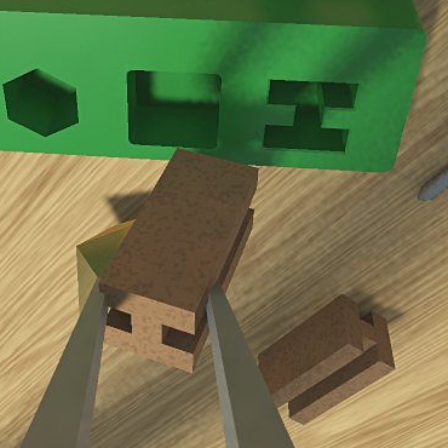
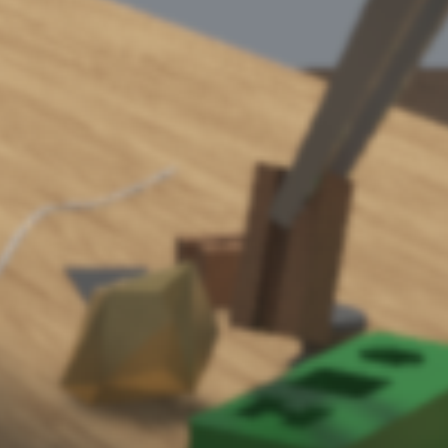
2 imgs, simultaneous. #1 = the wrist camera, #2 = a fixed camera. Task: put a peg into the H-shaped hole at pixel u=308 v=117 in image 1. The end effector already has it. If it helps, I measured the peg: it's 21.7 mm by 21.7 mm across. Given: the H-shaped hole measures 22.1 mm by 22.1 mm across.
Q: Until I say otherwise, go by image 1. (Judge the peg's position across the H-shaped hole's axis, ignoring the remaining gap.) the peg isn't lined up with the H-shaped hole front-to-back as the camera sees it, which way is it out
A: back, away from the camera

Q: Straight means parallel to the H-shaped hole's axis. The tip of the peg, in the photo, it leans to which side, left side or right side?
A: right

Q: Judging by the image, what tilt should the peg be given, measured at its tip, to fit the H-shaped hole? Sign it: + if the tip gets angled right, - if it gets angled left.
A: -17°

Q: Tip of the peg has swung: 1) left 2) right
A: 2

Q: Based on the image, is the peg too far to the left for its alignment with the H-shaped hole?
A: Yes

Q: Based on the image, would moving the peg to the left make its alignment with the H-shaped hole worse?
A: Yes

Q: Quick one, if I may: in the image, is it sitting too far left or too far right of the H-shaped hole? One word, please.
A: left
